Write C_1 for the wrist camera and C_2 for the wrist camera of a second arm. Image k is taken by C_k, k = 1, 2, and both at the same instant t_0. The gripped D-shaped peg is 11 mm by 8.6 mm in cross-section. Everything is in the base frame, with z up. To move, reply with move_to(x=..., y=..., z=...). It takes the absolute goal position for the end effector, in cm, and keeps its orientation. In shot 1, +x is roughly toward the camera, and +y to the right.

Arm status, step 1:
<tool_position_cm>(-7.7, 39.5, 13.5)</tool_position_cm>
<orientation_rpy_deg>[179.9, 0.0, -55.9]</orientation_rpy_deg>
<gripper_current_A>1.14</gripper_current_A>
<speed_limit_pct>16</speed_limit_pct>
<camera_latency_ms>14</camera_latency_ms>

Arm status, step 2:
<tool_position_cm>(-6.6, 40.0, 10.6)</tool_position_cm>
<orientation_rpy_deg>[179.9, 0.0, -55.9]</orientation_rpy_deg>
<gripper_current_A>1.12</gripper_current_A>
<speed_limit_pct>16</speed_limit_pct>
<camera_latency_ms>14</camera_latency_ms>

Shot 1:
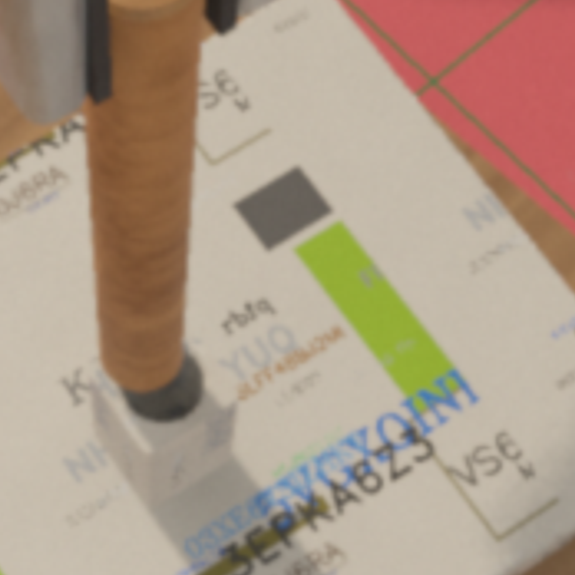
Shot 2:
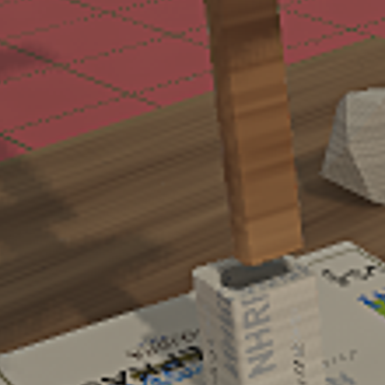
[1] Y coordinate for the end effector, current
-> 40.0 cm
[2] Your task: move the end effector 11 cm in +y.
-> move_to(x=-6.6, y=51.0, z=10.6)
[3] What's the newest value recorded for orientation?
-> [179.9, 0.0, -55.9]
